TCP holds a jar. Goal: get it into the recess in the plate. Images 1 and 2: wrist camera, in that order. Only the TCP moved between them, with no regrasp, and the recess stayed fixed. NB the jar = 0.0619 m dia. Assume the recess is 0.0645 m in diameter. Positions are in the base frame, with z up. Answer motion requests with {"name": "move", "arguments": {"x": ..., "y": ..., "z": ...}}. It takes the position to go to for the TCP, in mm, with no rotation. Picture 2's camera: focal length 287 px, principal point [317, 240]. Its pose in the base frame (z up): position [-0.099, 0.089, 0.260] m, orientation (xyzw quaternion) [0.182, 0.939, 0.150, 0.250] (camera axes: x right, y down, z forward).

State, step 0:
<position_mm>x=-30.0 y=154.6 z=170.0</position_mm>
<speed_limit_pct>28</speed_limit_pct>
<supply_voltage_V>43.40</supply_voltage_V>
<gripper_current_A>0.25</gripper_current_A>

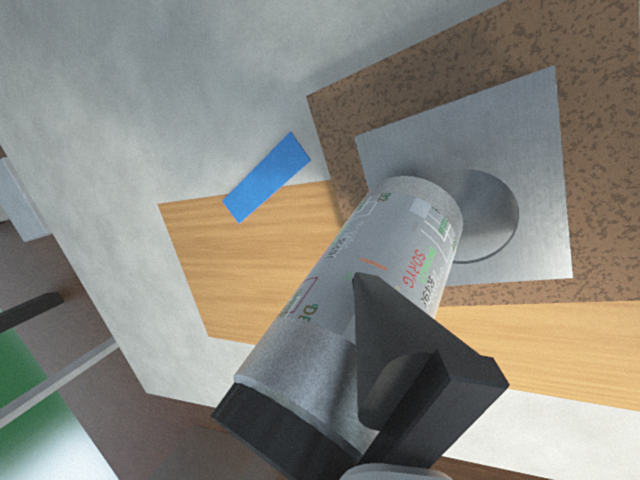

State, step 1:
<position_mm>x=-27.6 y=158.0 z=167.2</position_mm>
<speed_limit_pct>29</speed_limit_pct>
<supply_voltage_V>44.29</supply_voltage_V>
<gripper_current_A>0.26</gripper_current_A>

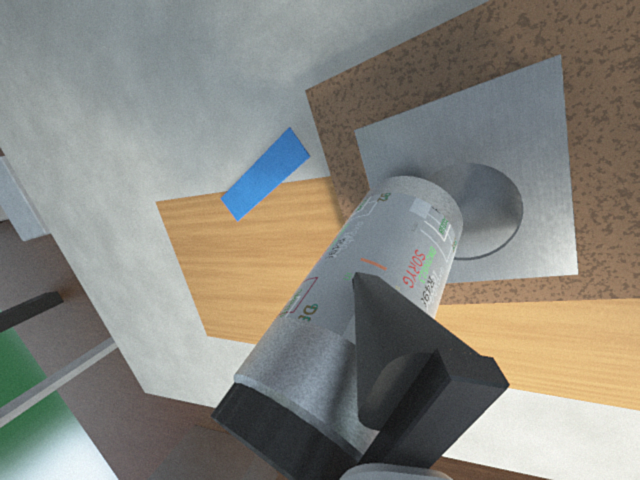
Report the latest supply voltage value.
44.29 V
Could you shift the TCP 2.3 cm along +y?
{"name": "move", "arguments": {"x": -27.6, "y": 181.0, "z": 167.2}}
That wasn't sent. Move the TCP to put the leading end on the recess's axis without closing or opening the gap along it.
{"name": "move", "arguments": {"x": -54.8, "y": 170.2, "z": 167.2}}
